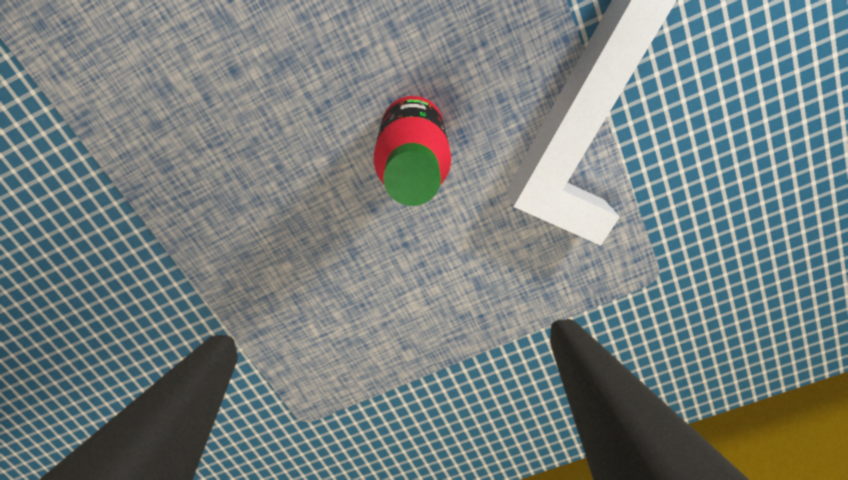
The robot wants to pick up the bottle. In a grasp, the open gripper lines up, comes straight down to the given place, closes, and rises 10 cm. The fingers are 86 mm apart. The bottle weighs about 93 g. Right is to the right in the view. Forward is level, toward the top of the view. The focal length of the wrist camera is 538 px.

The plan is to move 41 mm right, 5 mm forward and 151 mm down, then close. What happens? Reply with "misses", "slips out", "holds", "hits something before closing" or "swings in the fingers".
hits something before closing

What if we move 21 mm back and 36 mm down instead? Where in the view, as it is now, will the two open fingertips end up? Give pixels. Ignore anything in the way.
[275, 334] and [520, 323]

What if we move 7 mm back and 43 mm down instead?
[276, 291] and [519, 280]
